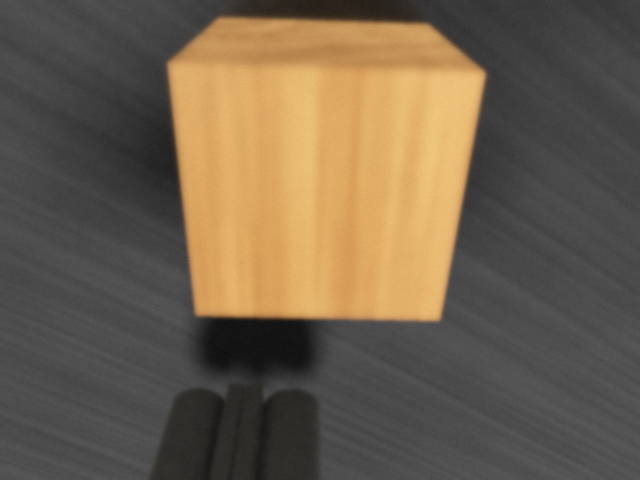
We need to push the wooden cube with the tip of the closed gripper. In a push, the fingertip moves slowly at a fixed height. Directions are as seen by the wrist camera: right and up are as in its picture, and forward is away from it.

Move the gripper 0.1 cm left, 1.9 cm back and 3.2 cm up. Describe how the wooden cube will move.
It slides, and turns clockwise by about 20° (seen from above).
